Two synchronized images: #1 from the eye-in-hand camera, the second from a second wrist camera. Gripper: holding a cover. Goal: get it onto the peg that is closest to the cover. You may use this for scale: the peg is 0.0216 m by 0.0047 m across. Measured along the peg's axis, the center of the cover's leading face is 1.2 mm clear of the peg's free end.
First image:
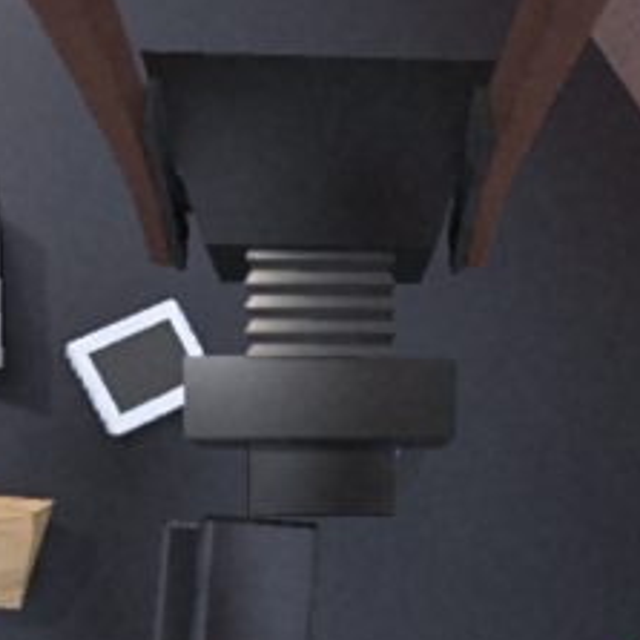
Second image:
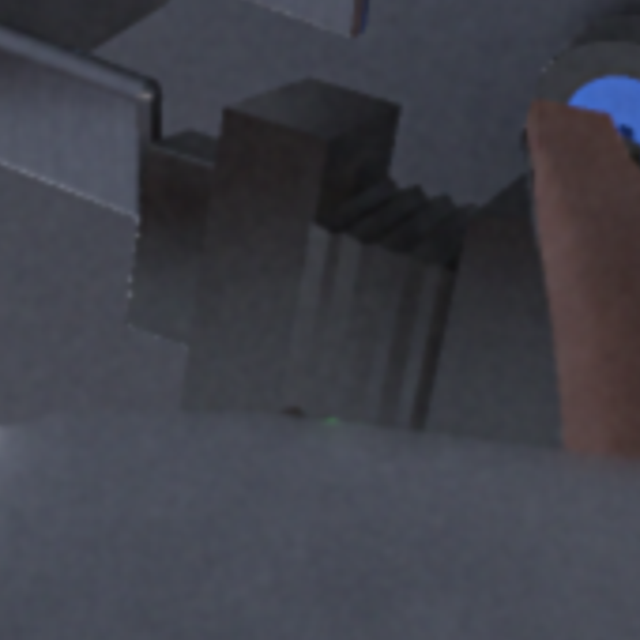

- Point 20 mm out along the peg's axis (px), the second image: (297,209)

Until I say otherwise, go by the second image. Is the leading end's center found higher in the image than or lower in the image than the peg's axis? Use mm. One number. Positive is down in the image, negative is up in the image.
+8.5

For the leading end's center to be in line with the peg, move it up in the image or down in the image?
Up

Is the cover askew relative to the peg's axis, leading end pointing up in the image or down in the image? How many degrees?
Down, 3°

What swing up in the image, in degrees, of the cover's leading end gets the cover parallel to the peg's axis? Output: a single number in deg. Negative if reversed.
+3

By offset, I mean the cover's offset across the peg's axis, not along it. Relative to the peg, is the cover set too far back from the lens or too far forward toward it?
Too far back from the lens, 6.0 mm.

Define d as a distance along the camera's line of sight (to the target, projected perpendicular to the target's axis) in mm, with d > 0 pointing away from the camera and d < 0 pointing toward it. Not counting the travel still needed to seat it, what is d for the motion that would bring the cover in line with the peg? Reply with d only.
-6.0

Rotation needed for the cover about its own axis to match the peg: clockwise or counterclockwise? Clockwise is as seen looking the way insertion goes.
Counterclockwise

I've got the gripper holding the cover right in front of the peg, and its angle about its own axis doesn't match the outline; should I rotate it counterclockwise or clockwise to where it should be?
Rotate it 17° counterclockwise.
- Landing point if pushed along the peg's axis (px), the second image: (148,223)
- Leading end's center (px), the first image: (321,516)
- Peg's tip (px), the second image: (156,154)
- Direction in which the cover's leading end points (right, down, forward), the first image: [0.01, 1.00, -0.04]
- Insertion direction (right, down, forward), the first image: [-0.07, 1.00, -0.07]
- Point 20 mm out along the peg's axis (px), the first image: (270,405)
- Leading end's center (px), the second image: (156,226)
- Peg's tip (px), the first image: (262,518)

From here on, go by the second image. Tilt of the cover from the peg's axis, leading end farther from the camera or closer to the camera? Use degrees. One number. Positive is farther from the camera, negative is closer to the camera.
+4

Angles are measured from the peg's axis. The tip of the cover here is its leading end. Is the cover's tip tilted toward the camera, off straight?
No.
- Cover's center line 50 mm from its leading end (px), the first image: (321,236)

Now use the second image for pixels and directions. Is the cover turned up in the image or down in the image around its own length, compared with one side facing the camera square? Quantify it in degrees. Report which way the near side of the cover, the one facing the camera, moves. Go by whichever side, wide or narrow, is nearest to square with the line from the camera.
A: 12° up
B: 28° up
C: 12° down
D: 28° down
D
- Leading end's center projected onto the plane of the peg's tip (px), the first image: (321,523)
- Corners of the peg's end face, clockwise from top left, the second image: (150,97), (162,88), (161,206), (150,216)
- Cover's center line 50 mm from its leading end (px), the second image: (511,345)
